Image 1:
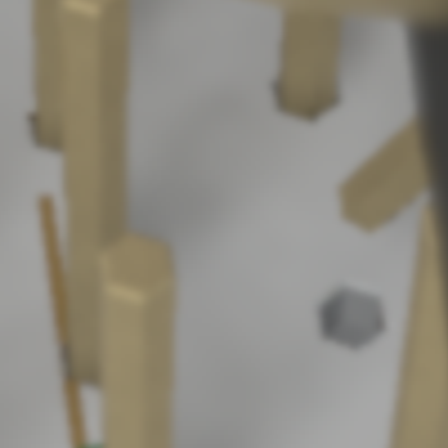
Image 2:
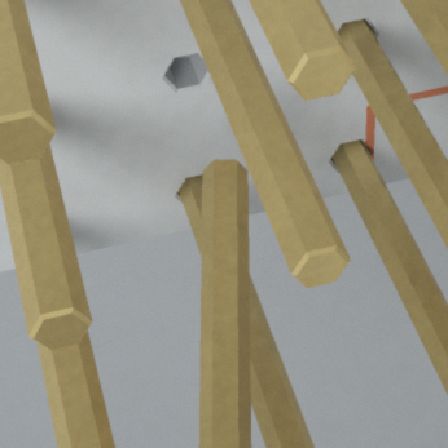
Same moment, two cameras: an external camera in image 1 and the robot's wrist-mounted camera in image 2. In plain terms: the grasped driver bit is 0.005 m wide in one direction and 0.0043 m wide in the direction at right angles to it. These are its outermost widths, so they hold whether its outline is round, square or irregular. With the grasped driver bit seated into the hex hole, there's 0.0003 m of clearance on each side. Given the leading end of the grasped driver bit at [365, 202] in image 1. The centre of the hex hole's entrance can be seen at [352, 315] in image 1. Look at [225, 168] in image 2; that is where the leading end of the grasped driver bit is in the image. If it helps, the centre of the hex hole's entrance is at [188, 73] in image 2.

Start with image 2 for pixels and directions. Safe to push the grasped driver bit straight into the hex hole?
Not yet. Tilt the grasped driver bit's tail end 18 deg right and 10 deg closer to the camera, pivoting on its tip. Then push it straight in.
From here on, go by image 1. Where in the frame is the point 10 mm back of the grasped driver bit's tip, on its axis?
[411, 162]
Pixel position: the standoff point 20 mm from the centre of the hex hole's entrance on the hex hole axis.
[368, 181]
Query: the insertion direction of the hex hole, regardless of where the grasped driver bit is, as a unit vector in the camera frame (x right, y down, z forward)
[-0.09, 0.67, 0.74]
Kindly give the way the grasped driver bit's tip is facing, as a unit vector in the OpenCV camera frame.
[-0.36, 0.45, 0.81]
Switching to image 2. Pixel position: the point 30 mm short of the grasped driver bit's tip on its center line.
[225, 434]
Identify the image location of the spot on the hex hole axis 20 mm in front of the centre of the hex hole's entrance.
[232, 187]
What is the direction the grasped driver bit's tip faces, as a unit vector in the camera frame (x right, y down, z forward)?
[0.00, -0.82, 0.57]
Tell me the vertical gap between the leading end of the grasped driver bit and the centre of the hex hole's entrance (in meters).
0.0170 m
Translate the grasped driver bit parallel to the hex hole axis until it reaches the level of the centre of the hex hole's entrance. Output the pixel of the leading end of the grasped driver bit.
[188, 73]
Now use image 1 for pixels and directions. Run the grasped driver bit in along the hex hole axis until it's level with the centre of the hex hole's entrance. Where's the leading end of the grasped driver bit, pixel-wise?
[352, 315]
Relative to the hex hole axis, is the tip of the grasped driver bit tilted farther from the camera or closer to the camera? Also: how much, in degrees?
farther, 11 deg
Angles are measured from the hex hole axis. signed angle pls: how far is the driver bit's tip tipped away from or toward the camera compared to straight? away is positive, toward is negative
+11°
